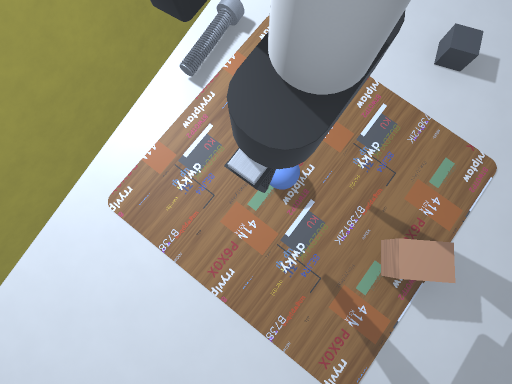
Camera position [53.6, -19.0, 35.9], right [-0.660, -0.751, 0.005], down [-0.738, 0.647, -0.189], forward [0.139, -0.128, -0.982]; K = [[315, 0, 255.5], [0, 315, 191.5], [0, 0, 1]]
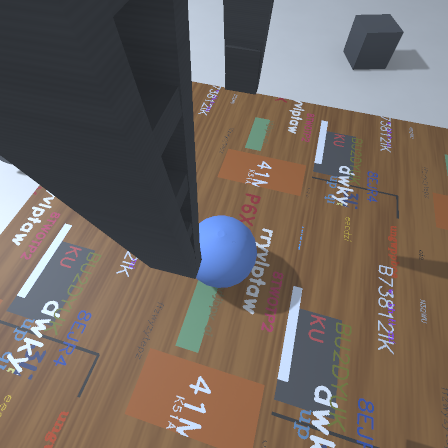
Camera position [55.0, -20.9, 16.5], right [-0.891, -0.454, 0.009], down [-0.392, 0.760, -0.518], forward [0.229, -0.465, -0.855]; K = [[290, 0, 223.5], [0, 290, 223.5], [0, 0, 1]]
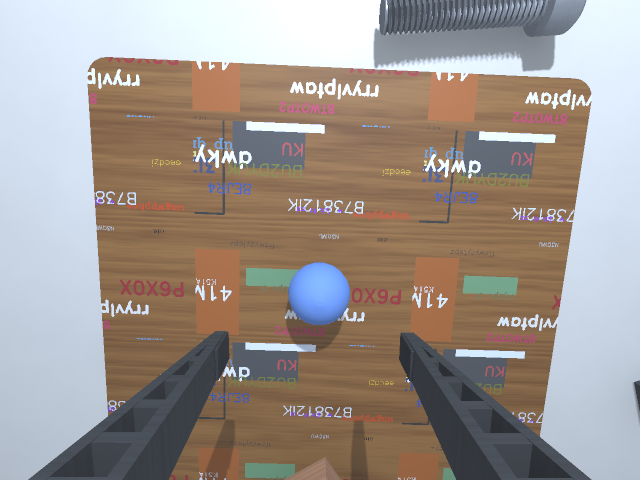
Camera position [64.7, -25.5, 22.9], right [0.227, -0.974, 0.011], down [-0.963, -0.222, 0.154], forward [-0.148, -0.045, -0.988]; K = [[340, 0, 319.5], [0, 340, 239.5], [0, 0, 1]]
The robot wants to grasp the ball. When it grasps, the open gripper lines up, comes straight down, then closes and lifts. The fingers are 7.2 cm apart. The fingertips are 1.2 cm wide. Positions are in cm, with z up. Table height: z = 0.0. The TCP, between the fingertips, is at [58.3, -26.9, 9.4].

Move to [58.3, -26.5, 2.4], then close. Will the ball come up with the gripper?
Yes.

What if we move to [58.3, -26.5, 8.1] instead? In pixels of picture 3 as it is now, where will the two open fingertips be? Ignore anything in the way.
[228, 330] and [384, 331]

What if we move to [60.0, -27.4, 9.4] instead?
[249, 309] and [422, 311]

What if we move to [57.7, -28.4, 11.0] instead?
[254, 384] and [442, 385]

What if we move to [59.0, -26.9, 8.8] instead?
[235, 323] and [400, 325]
